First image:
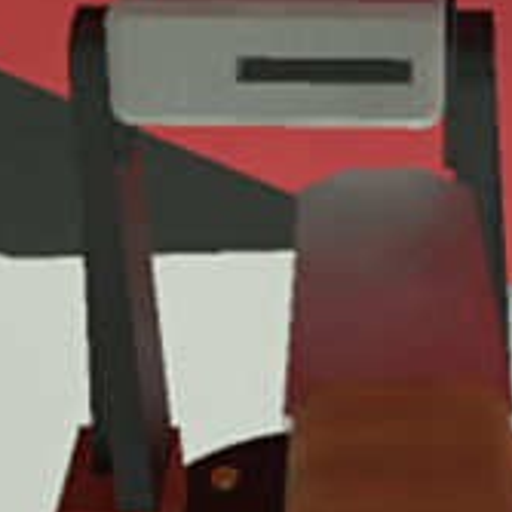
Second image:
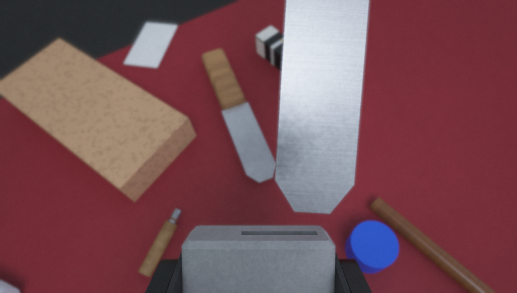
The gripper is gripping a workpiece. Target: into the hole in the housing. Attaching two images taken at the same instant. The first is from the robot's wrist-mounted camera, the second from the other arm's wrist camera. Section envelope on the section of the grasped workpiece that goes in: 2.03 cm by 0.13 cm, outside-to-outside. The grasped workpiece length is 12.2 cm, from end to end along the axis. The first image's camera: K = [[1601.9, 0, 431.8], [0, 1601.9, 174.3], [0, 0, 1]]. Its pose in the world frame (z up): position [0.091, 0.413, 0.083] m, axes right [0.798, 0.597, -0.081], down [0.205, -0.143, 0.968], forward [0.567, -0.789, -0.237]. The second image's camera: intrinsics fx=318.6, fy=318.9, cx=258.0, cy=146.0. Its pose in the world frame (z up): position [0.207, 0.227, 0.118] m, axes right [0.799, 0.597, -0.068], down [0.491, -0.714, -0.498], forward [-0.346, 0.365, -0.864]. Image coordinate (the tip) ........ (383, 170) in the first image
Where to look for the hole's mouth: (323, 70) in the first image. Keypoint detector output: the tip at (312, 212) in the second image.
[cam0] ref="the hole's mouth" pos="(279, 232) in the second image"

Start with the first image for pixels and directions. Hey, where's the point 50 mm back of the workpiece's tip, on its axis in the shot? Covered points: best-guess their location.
(396, 354)

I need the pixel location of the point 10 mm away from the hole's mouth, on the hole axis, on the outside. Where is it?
(317, 94)

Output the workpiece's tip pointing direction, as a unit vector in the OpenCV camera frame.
[-0.05, -0.35, 0.94]

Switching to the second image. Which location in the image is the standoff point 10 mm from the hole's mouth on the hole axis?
(279, 199)

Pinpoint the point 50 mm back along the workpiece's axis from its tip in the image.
(326, 15)

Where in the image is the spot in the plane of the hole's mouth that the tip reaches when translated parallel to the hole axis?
(311, 245)

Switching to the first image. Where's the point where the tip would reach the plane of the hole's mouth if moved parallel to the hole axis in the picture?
(386, 146)

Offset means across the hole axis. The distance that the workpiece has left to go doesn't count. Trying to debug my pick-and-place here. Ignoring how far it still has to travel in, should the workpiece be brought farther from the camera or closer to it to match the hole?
Closer

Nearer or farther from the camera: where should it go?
nearer

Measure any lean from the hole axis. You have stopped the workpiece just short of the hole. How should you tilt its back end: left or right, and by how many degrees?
Left, 3.3°

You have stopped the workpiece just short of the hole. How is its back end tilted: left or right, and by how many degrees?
Right, 3.3°

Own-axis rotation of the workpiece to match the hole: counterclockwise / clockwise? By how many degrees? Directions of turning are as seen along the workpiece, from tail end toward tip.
0.0 degrees
